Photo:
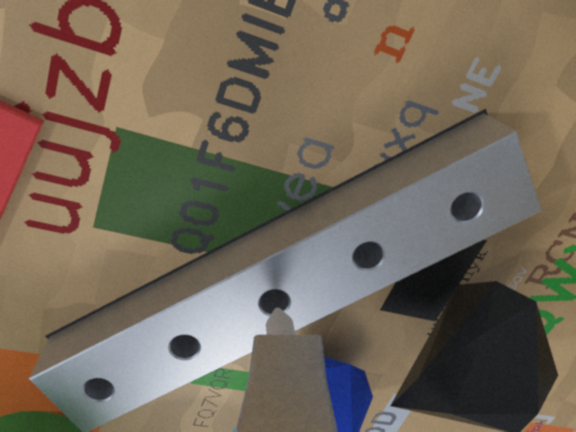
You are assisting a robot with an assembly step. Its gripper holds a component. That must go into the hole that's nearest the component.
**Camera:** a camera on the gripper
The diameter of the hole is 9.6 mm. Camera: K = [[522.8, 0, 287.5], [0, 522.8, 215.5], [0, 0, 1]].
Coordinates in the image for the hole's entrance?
(274, 302)
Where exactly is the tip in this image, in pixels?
(277, 310)
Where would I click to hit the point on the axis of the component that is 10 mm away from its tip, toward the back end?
(280, 329)
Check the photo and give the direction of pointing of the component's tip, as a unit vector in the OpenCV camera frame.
[-0.10, -0.41, 0.91]
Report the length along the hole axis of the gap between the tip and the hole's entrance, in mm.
4 mm
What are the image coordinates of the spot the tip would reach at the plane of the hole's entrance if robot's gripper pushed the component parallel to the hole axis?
(276, 302)
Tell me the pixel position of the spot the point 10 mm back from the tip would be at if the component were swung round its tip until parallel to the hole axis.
(280, 329)
